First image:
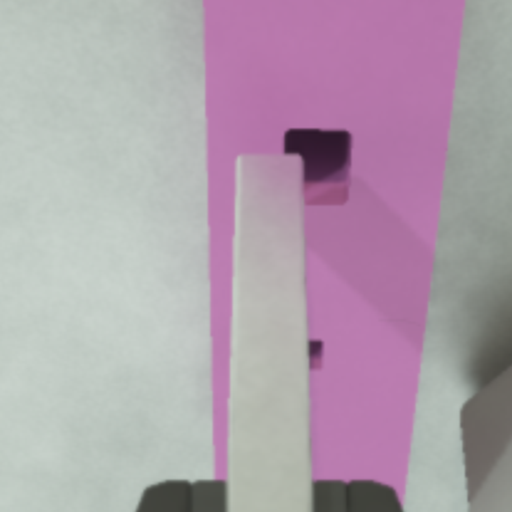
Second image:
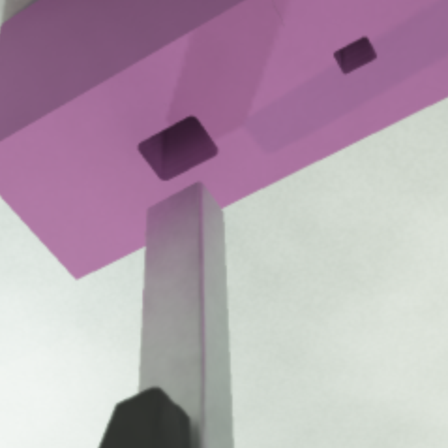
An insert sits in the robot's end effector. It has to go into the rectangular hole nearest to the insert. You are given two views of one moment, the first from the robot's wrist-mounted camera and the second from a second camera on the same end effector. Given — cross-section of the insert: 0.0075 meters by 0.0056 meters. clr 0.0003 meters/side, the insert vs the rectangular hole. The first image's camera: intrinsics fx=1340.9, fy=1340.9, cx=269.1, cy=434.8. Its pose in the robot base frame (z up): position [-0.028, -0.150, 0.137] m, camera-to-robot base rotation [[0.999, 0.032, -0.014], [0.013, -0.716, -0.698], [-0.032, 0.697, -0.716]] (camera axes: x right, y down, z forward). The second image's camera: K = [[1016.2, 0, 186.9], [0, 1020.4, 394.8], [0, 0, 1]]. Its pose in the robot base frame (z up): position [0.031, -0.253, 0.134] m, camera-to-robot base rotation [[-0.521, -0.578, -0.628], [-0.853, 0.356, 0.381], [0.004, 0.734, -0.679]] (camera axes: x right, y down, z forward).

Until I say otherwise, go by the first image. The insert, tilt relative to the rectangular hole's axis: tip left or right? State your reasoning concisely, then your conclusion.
Tip at (269, 188)
30 mm back along its center line: (269, 432)
If it were straight, that would be at (255, 427)
The difference has a component of 13.7 px right
At about 14.03 px/mm, that's 13.7 / 14.03 = 1.0 mm
Its rear end leans asin(1.0 / 30) = 2° that way, so its tip points left
Final answer: Left

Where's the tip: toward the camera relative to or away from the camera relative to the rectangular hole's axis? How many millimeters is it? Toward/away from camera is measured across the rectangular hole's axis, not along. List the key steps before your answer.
The first image: tip at (269, 188), rectangular hole at (316, 167)
The second image: tip at (185, 210), rectangular hole at (178, 149)
Let g be the gap along the axis, d the offset away from the first image's camera, and s the offset to the right in the first image
s ≈ -4.1 mm
In the first image it looks 1.8 mm out along the axis: 0.54 g + 0.84 d + 0.03 s = 1.8
In the second image it looks 6.9 mm out along the axis: 0.55 g - 0.44 d - 0.71 s = 6.9
Solving: g = 6.0 mm, d = -1.6 mm
Final answer: 1.6 mm toward
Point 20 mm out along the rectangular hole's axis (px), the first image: (314, 305)
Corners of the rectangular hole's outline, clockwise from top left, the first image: (283, 128), (353, 130), (348, 205), (282, 203)
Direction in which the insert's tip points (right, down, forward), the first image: [0.00, -0.71, 0.71]
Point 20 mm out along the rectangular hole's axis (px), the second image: (177, 260)
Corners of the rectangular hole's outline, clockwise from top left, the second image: (134, 145), (194, 113), (221, 153), (162, 183)
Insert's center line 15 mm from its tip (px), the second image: (185, 294)
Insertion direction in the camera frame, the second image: [0.00, -0.73, 0.68]
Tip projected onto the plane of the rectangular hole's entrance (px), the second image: (185, 180)
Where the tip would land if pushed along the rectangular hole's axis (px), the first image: (271, 152)

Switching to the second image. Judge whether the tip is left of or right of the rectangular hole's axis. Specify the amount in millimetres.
0.9 mm right
